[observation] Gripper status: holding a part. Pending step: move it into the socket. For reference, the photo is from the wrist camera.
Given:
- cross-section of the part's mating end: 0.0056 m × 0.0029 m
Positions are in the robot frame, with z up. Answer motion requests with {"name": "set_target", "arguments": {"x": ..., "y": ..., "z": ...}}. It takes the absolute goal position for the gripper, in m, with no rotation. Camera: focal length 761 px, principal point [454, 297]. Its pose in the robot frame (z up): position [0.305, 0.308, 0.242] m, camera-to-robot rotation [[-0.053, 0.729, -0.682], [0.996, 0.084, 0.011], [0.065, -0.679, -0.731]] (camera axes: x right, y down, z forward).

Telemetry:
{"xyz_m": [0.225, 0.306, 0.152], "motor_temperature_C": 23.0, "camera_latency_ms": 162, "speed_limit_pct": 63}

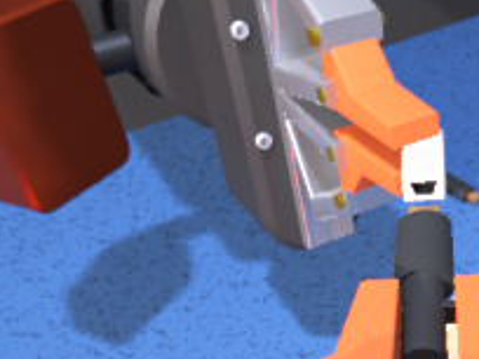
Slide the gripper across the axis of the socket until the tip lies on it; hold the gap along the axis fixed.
{"name": "set_target", "arguments": {"x": 0.227, "y": 0.306, "z": 0.142}}
